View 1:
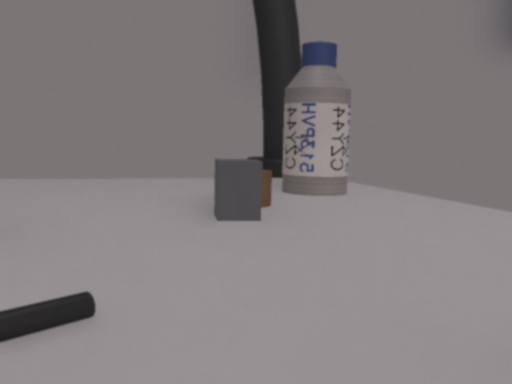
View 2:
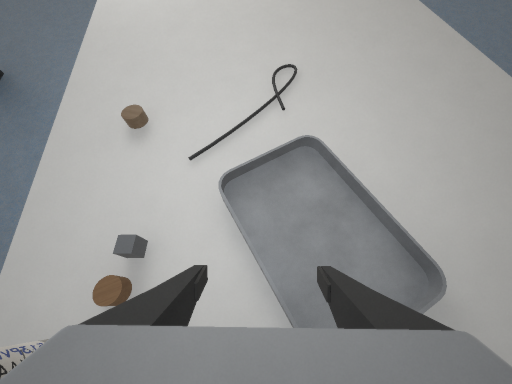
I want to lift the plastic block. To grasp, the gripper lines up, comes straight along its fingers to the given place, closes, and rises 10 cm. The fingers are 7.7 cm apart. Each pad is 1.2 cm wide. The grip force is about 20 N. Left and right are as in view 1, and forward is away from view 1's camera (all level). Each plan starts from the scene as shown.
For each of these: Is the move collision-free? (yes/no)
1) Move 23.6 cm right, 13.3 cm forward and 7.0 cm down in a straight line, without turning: no
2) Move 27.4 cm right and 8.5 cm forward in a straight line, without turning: yes
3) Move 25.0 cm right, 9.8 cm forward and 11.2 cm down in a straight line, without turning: no
